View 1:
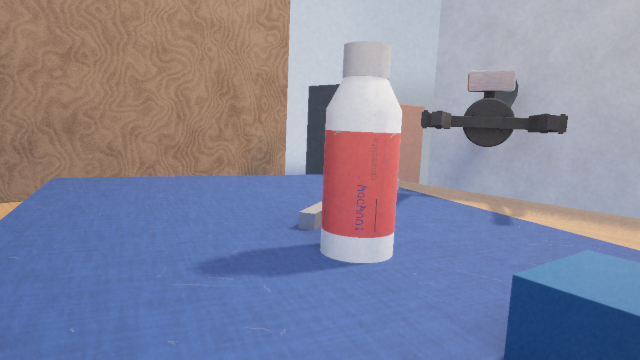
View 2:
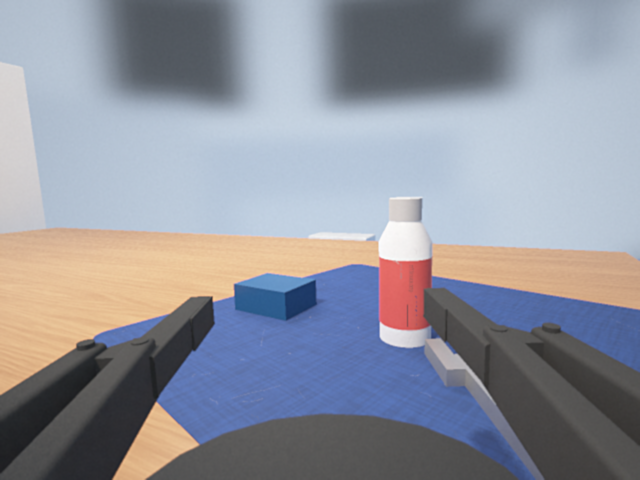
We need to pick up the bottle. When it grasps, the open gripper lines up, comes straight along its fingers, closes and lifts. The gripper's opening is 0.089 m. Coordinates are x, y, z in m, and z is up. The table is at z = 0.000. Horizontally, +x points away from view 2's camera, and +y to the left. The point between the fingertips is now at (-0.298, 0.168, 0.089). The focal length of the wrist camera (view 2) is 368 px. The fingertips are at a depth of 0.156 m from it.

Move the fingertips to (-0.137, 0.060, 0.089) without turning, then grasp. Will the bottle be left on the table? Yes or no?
Yes
